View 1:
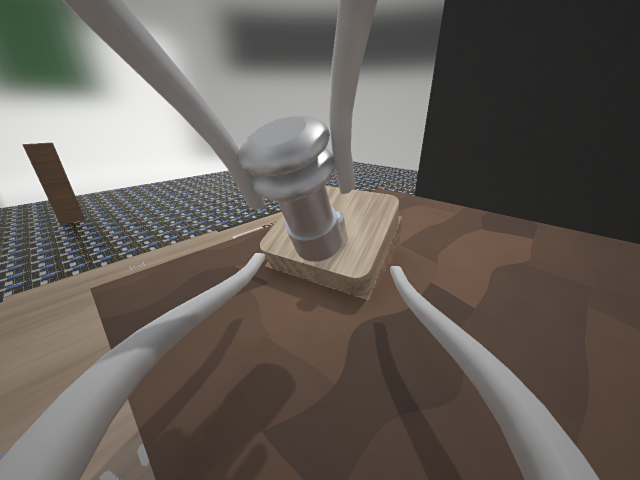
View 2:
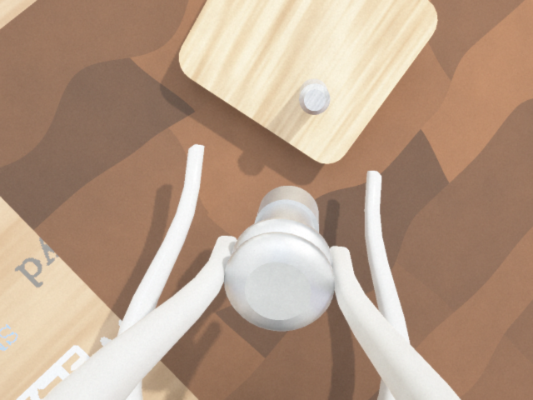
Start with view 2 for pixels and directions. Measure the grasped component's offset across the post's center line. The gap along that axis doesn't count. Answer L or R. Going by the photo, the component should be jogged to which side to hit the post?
R
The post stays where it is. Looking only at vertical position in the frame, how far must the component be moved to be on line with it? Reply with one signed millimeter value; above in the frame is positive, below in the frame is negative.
+41.0 mm
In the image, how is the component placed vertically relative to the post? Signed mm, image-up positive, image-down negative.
-41.0 mm
